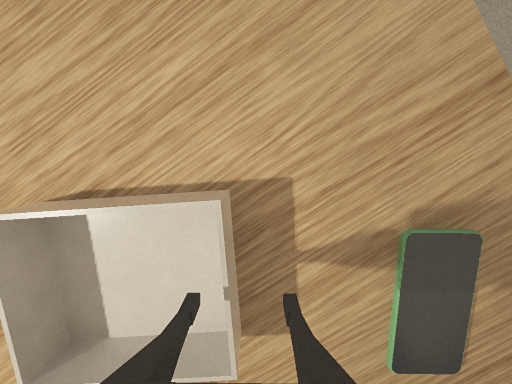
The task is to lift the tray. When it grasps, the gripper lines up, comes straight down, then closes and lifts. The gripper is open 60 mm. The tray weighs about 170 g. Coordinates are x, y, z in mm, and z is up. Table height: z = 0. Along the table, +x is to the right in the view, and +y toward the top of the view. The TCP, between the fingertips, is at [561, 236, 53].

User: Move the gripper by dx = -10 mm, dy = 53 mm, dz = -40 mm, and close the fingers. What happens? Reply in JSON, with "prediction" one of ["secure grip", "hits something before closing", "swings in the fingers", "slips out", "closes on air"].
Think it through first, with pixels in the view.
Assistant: Open fingertips: [198, 214] and [267, 215]
Their height above the table: 14 mm
Way in: clear.
The fingers overlap it by 37 mm from their tips.
Width at the pads: 3 mm
Once gripped, the pads press on it head-on.
Weight: about 170 g
Center of mass: [136, 278], 101 mm horizontally from the middle of where it's gripped
The pads can hold that.
Answer: {"prediction": "secure grip"}
